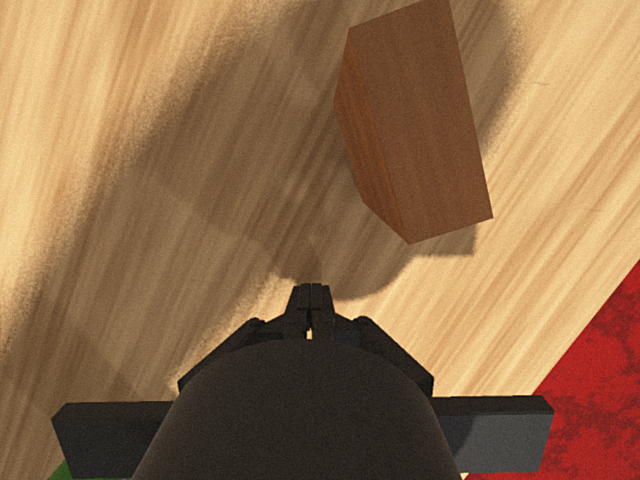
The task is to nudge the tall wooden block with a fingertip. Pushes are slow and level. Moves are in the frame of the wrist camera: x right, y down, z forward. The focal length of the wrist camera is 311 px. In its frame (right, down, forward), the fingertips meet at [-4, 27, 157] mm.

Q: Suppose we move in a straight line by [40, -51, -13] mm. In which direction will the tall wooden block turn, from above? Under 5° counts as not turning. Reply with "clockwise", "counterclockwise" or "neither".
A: counterclockwise
